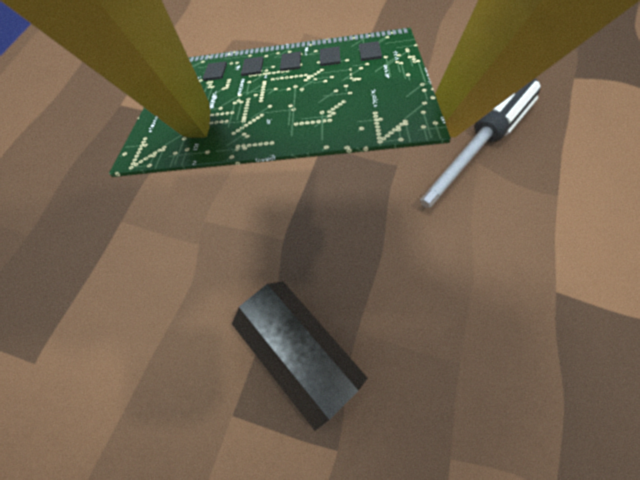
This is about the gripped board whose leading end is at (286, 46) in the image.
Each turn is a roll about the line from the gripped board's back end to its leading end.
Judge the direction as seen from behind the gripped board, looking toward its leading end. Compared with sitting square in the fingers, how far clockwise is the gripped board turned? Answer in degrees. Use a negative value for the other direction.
-7
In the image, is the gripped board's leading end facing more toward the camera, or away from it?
Away
